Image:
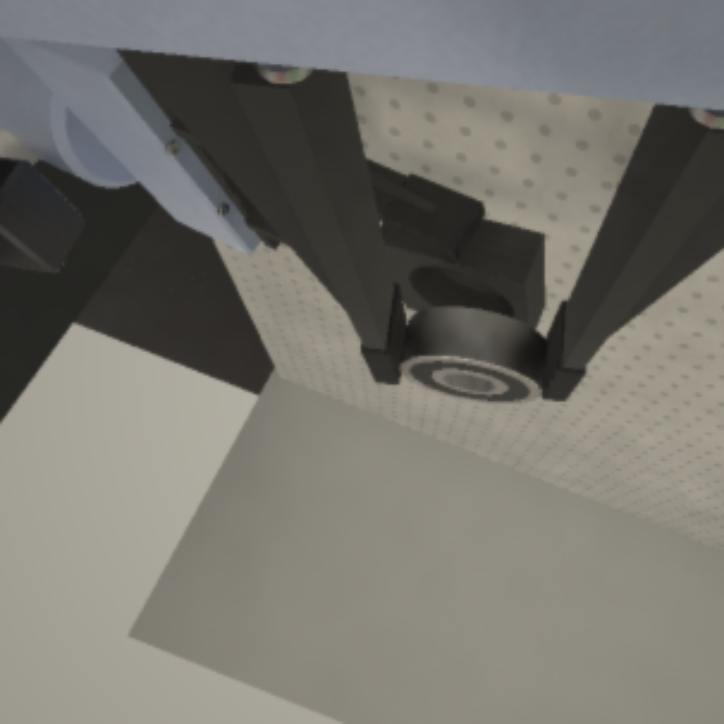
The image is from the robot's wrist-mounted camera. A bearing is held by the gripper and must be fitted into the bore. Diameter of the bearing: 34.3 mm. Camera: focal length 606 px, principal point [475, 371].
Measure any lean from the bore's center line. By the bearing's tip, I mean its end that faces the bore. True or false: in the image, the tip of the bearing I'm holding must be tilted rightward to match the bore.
True
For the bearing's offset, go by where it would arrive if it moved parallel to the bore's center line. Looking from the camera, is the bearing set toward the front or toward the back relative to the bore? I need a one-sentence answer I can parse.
It is set toward the front.
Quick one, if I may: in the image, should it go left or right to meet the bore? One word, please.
left
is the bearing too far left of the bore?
no
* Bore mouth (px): [461, 298]
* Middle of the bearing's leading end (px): [478, 337]
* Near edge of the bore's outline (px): [469, 275]
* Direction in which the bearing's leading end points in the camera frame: [0.18, -0.94, 0.29]
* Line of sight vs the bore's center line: 67°
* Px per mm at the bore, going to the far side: 1.3
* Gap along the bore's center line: 22 mm
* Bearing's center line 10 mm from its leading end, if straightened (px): [463, 373]
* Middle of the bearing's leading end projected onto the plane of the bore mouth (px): [508, 261]
